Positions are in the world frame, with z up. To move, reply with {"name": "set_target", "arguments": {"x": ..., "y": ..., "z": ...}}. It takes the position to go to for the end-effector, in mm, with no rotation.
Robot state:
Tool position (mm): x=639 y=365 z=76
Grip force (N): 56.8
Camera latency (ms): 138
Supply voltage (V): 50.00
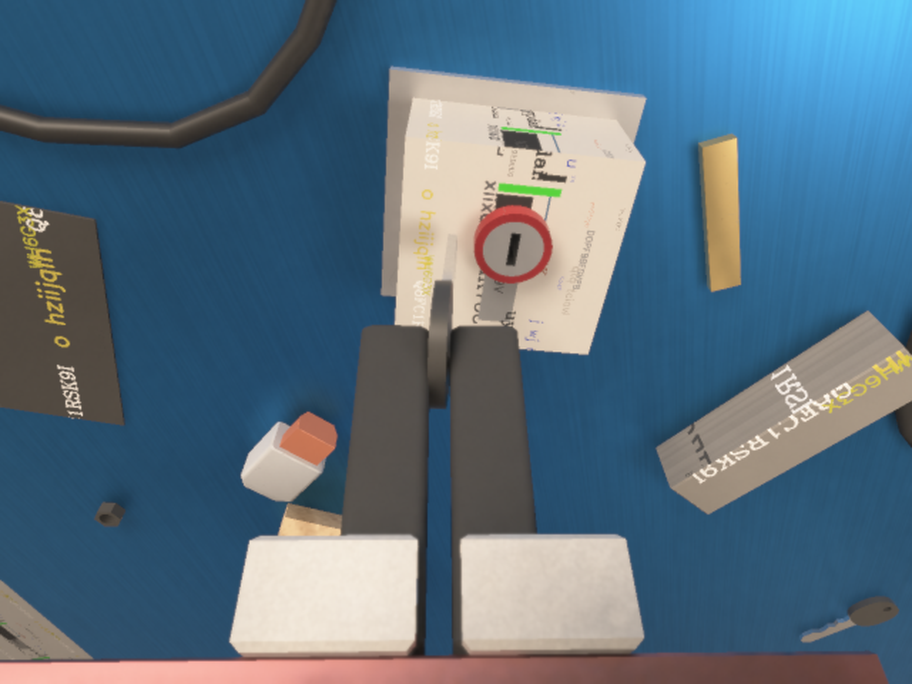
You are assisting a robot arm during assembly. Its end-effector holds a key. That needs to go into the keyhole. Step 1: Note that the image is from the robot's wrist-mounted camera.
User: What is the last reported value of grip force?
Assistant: 56.8 N
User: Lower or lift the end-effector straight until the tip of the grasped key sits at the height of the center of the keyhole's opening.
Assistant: {"name": "set_target", "arguments": {"x": 639, "y": 365, "z": 75}}
